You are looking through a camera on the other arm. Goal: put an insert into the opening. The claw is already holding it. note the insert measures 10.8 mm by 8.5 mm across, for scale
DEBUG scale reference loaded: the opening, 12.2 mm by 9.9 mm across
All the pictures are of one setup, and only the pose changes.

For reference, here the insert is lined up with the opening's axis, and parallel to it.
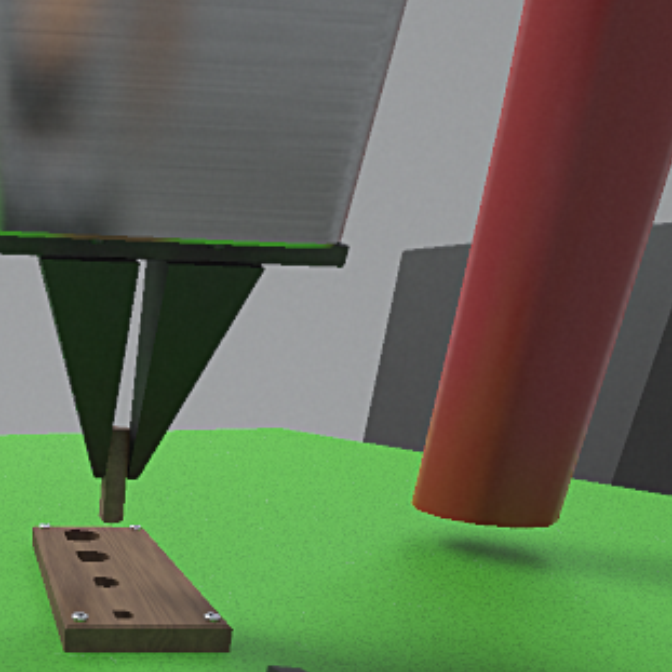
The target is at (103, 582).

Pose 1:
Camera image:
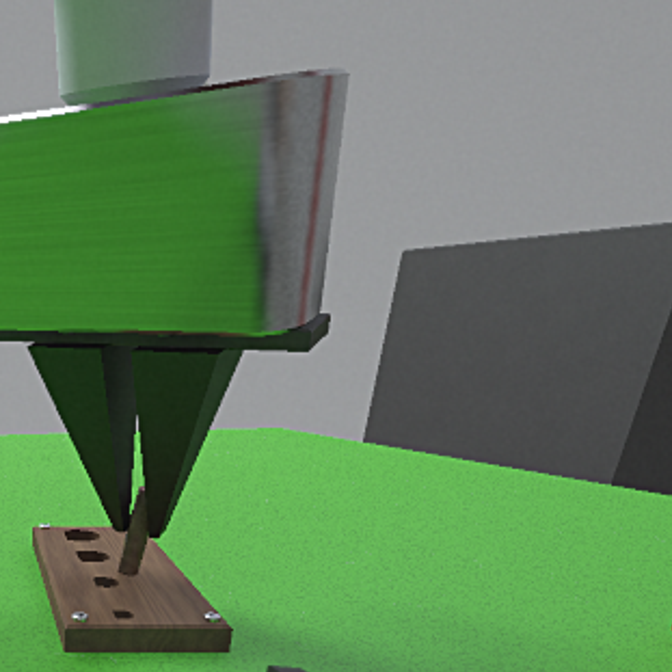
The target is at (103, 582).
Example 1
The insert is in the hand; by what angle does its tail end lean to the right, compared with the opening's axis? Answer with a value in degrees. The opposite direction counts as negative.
10

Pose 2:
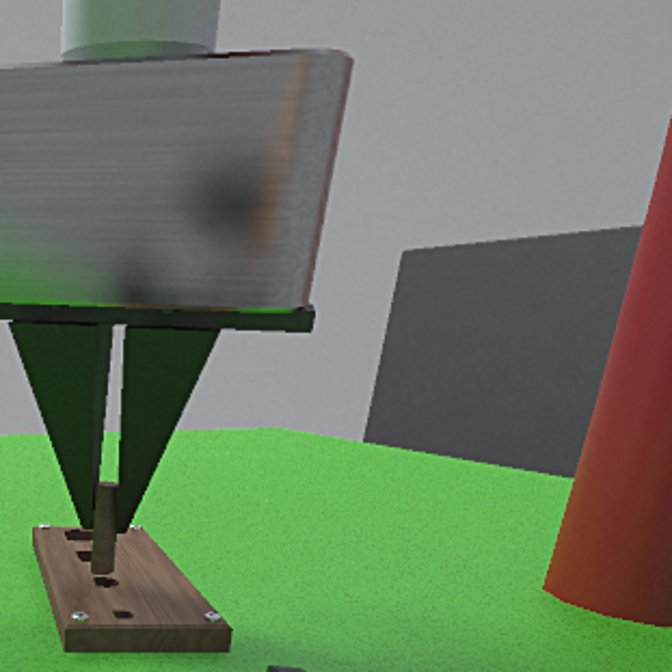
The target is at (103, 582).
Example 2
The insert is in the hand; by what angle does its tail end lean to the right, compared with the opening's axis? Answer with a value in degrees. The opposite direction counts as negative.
0

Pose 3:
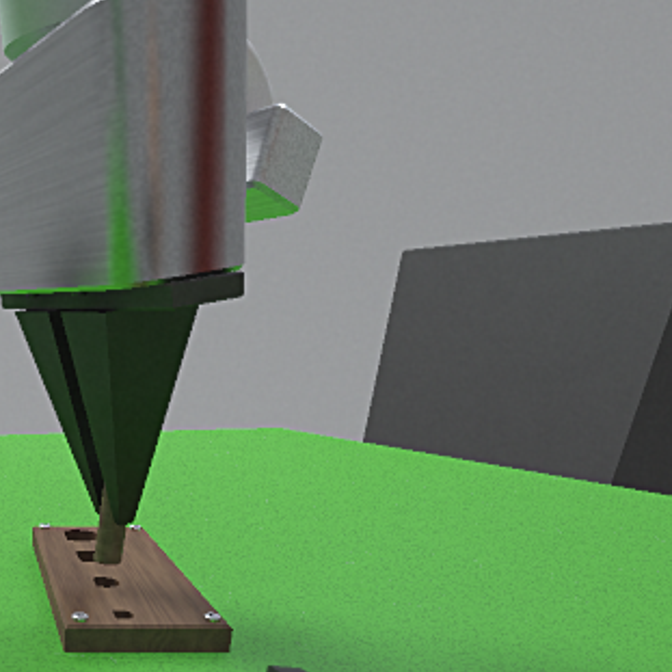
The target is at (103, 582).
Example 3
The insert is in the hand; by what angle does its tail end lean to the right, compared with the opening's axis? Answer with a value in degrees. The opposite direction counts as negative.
4

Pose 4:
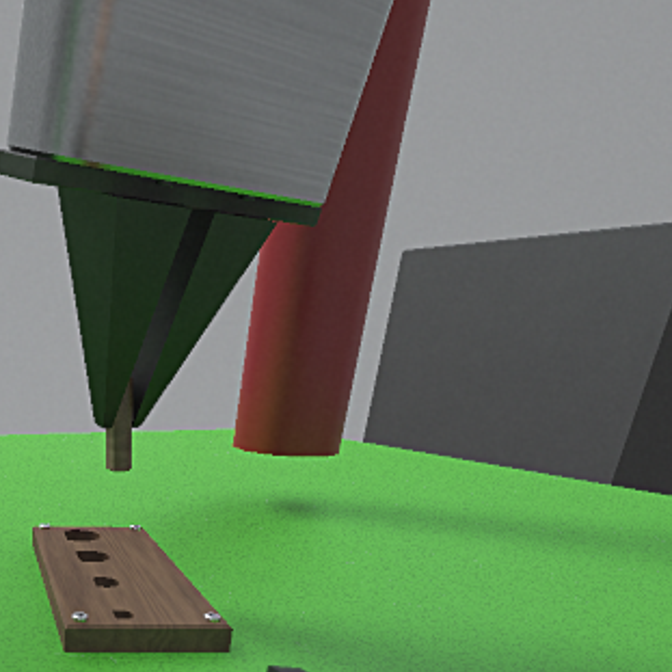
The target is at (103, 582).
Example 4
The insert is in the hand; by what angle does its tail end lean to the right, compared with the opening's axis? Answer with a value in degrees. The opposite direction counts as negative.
-4

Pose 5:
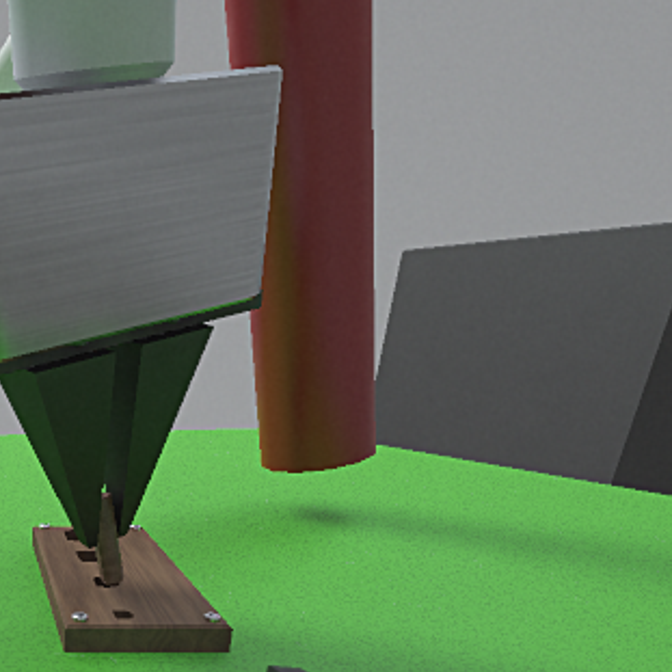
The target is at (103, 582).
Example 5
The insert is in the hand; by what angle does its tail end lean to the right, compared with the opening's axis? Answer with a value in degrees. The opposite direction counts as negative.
-13

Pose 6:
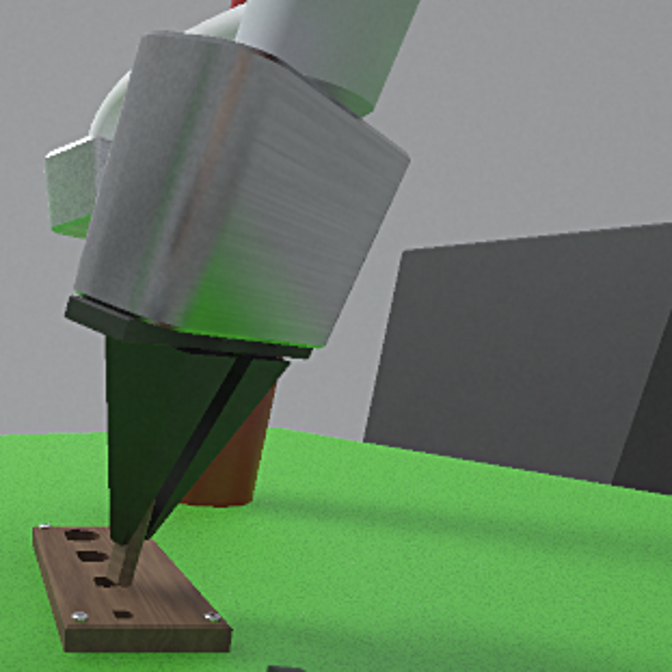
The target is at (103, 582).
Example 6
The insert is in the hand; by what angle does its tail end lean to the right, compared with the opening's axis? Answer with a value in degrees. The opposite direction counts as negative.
10

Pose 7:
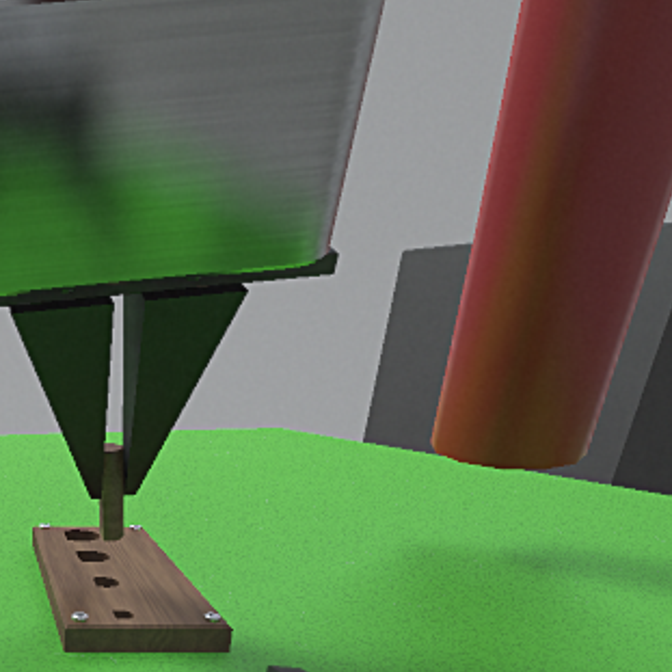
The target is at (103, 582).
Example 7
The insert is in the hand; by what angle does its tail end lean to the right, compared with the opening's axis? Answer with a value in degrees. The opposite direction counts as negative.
-5
